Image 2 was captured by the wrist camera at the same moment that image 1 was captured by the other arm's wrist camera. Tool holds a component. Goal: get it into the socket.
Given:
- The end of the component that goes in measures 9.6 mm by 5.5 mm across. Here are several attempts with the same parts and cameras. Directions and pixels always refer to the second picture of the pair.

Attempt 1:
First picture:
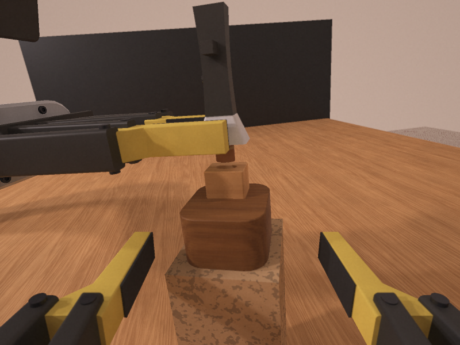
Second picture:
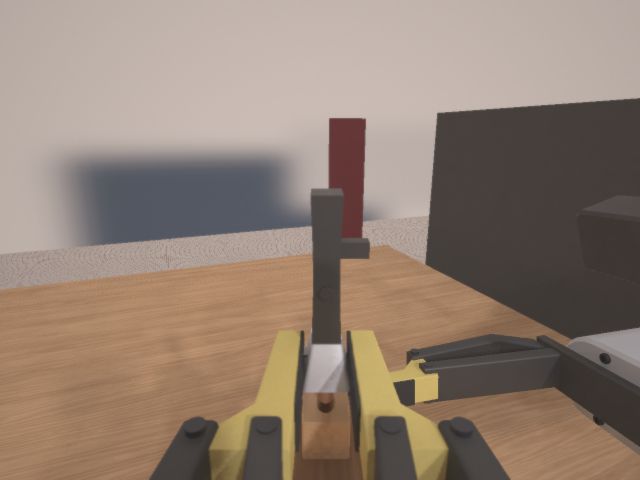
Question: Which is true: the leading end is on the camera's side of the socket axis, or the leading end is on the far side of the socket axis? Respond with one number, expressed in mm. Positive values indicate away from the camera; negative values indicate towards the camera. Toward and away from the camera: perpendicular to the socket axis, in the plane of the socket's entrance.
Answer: 0.0
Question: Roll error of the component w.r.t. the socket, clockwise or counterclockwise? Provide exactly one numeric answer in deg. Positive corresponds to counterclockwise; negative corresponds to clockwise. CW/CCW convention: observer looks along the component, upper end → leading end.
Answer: 0
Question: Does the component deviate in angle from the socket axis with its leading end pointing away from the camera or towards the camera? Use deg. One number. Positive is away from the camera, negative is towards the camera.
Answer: 0
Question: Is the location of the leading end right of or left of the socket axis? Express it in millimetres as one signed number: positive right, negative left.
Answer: 0.0
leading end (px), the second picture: (325, 394)

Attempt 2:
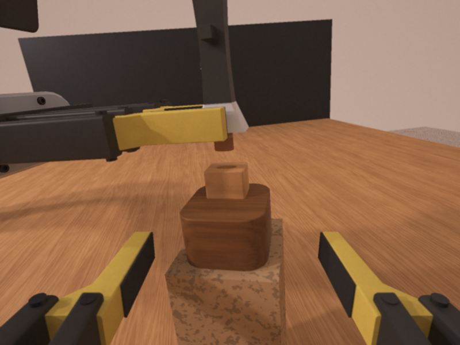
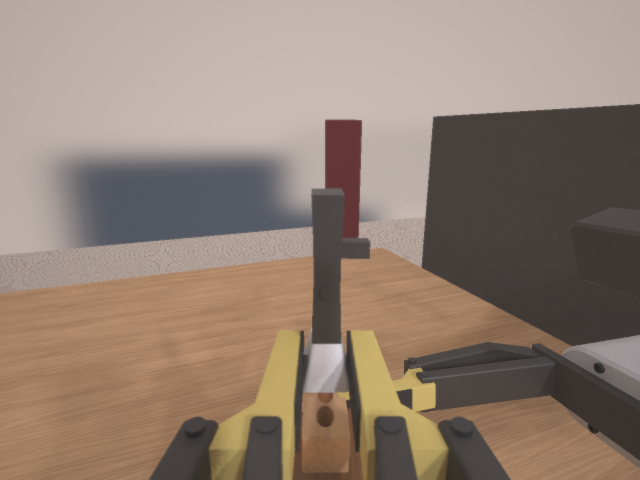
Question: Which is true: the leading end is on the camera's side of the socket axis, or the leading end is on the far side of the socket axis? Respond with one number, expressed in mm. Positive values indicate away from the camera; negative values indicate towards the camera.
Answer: -0.2
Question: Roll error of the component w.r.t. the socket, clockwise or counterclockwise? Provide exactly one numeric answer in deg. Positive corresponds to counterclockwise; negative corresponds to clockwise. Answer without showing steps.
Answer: 0
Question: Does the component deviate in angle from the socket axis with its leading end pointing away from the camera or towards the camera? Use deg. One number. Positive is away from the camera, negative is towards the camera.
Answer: 0
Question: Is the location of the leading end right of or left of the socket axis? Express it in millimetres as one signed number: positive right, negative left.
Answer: 0.0
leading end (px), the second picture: (325, 394)

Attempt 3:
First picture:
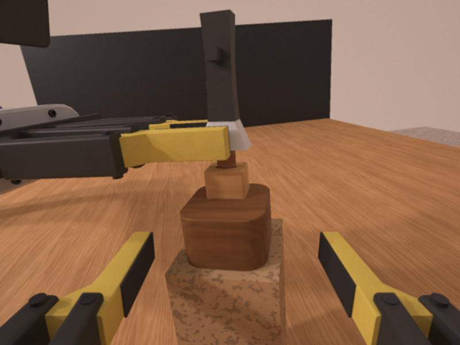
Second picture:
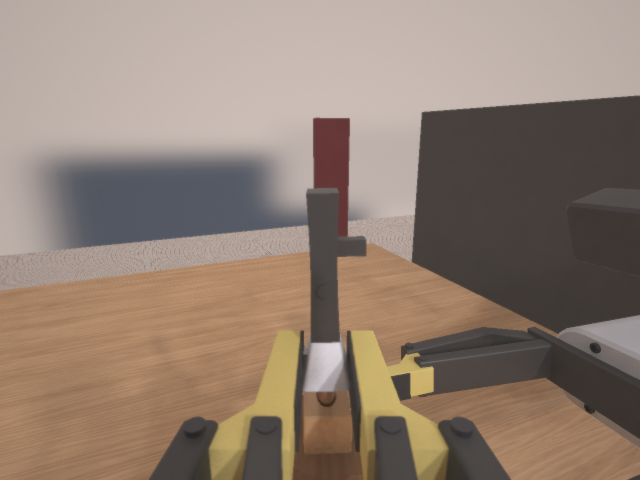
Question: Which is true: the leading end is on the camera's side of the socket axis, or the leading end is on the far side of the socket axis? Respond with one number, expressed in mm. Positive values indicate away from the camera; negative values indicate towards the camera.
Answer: 0.2
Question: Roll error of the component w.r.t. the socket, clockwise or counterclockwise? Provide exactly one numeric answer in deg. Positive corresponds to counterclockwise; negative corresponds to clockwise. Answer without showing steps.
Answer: -2
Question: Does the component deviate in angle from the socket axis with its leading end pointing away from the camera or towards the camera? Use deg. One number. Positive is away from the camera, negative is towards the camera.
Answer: -2
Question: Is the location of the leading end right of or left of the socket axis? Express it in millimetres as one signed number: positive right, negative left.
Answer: -0.1
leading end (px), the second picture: (326, 394)

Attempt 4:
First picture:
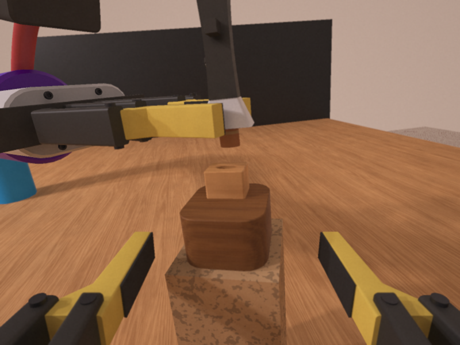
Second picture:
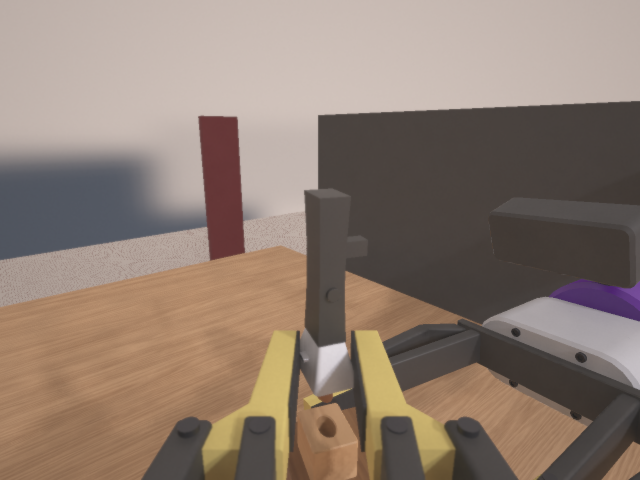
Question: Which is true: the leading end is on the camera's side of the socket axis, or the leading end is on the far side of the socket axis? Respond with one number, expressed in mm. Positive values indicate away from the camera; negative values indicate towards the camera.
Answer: 2.9
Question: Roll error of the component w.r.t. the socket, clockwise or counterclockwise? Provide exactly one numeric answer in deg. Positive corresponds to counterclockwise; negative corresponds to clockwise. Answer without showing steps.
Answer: 2
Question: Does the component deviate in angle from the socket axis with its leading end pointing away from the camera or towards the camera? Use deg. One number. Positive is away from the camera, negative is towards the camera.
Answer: 1
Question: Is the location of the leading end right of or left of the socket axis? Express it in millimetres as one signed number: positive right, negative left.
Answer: -1.0
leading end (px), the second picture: (323, 393)
